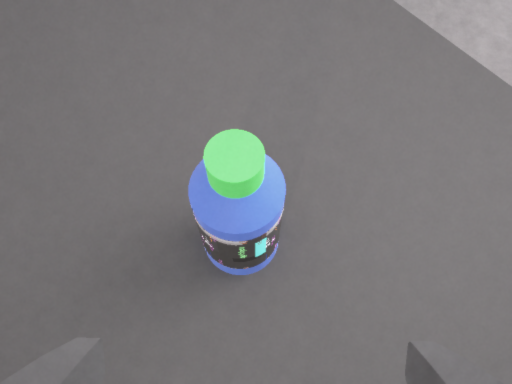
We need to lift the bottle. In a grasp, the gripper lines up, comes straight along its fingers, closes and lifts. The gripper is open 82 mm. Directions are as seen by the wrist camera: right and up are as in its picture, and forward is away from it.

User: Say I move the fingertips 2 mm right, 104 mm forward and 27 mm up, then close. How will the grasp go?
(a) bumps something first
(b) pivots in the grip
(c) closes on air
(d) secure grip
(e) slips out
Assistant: e

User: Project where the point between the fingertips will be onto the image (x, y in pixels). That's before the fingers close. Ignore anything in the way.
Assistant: (259, 227)

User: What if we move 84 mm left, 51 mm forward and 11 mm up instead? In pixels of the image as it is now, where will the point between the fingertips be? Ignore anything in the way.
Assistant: (40, 277)

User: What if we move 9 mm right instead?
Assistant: (287, 356)
